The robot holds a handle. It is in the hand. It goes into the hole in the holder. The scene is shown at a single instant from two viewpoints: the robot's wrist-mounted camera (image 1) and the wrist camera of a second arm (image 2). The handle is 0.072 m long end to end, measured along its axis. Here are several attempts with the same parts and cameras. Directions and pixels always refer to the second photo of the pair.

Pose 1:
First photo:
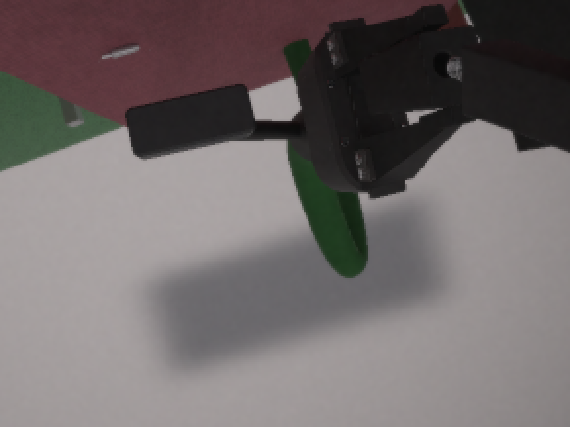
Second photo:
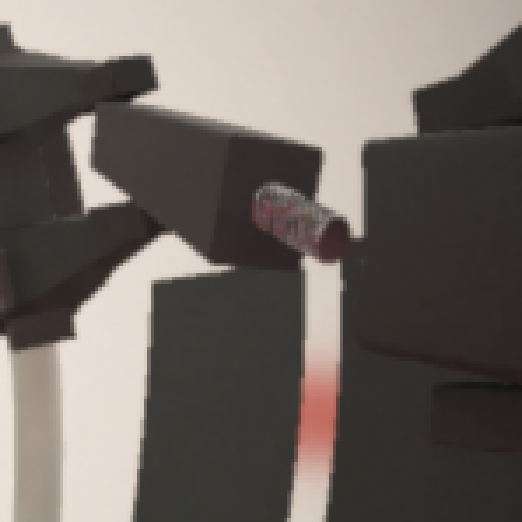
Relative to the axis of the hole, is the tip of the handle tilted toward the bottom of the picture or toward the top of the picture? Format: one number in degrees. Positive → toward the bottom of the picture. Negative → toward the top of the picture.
+18
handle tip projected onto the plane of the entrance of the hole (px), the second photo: (387, 242)
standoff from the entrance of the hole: 11 mm

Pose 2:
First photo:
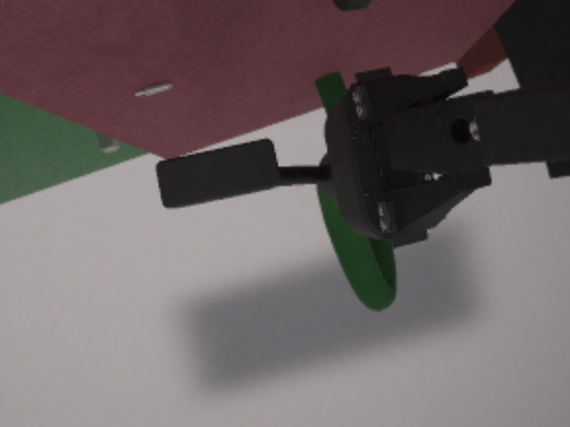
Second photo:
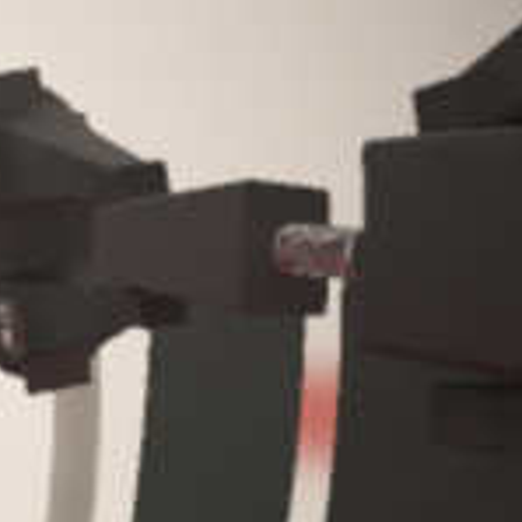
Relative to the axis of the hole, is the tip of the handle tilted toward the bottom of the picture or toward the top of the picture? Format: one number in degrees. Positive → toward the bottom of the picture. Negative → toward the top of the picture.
0
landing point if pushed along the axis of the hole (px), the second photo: (406, 256)
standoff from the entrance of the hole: 9 mm

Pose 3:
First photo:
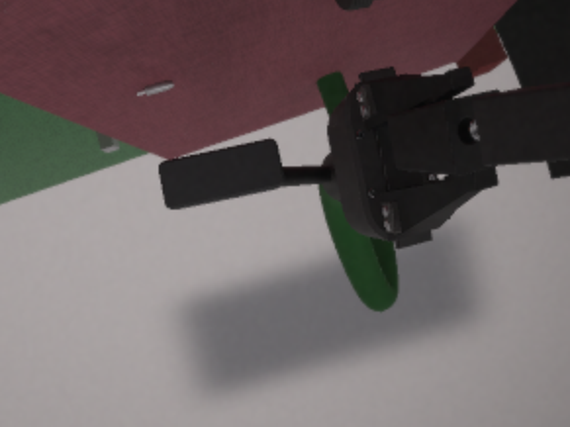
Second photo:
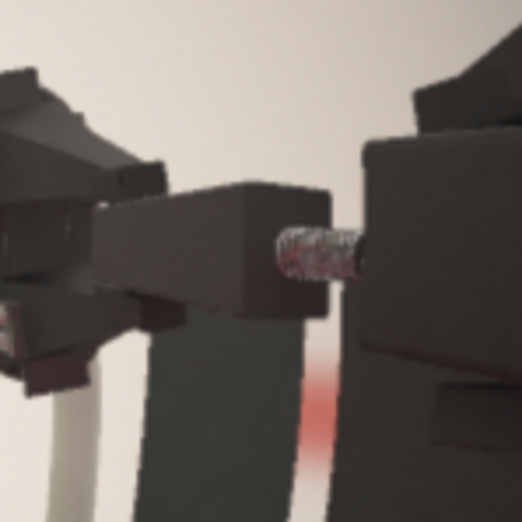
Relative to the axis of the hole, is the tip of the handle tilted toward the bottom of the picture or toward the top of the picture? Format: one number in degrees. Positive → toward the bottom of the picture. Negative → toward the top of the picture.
0
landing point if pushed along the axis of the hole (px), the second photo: (399, 259)
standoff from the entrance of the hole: 6 mm

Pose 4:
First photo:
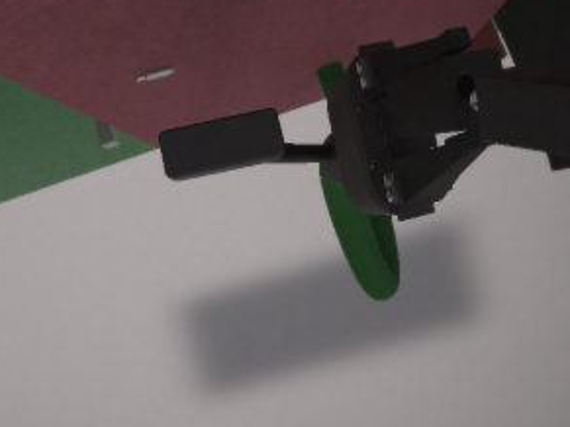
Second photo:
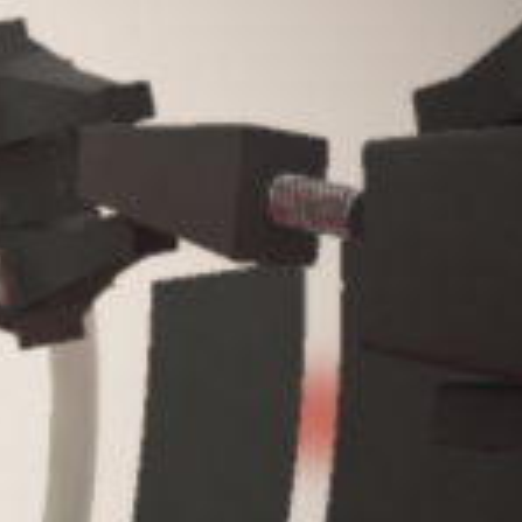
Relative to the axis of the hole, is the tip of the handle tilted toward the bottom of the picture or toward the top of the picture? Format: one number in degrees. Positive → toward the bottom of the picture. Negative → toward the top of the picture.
+9
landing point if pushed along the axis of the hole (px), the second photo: (395, 217)
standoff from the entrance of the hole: 7 mm

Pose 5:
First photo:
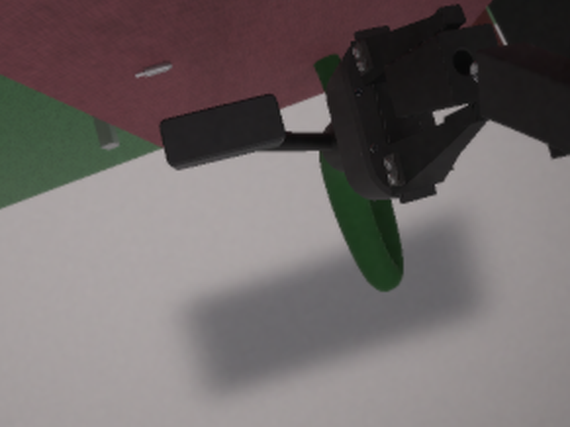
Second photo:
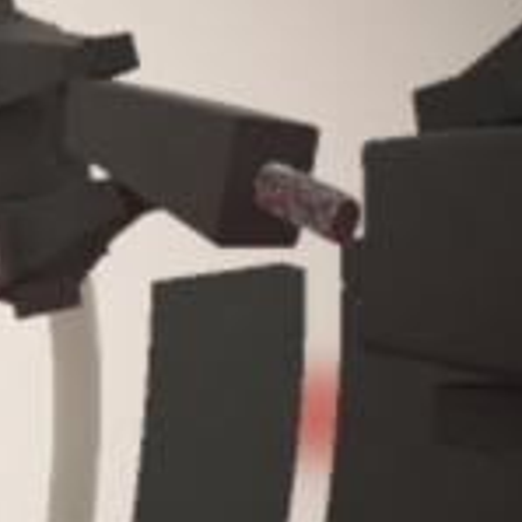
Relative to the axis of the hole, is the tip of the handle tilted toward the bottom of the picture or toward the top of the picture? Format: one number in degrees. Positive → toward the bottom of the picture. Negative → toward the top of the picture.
+19
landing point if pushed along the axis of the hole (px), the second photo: (396, 222)
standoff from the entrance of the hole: 10 mm

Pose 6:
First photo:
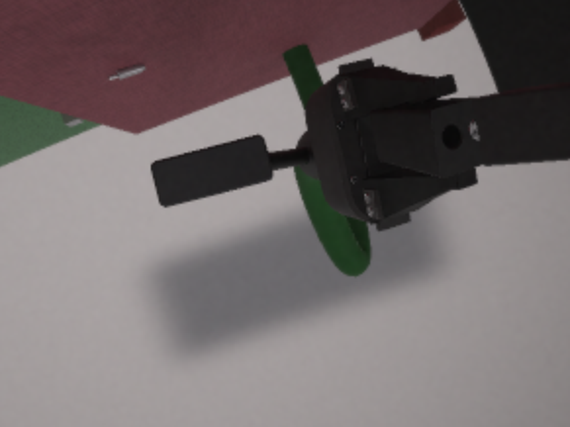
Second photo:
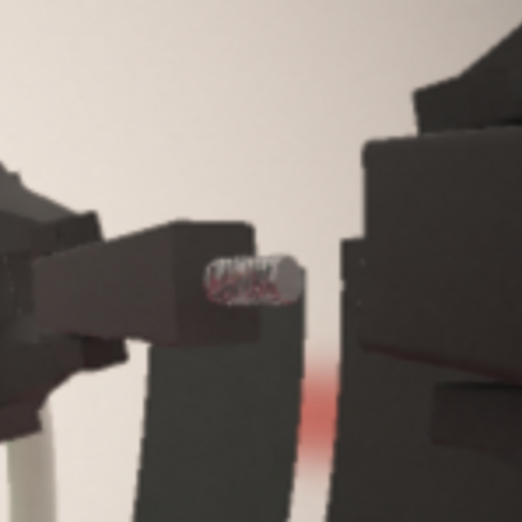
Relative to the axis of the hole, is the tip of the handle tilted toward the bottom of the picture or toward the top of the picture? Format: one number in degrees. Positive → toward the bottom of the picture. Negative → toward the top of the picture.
-6
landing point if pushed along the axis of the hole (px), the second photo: (389, 288)
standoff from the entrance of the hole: 22 mm
